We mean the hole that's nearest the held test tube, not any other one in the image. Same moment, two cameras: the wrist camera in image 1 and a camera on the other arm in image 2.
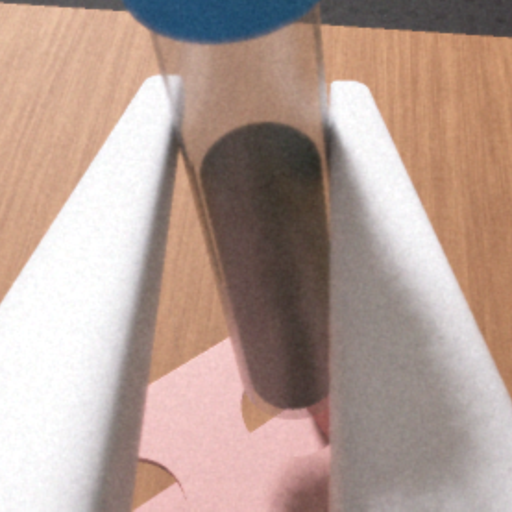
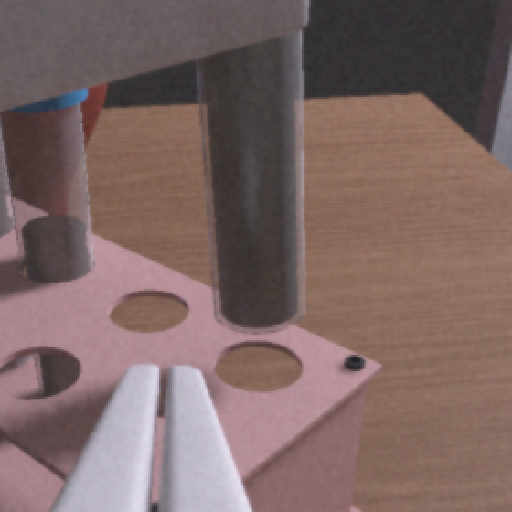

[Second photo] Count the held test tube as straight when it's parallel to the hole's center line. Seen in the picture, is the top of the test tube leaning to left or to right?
left
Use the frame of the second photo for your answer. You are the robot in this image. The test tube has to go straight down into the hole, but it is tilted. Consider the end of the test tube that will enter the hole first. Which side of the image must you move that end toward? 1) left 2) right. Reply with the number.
1
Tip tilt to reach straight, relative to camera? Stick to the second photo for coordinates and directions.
5.1° away from the camera.
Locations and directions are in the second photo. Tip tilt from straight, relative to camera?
5.1° toward the camera.
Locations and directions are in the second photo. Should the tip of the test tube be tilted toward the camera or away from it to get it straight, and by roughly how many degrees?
Away from the camera, 5.1°
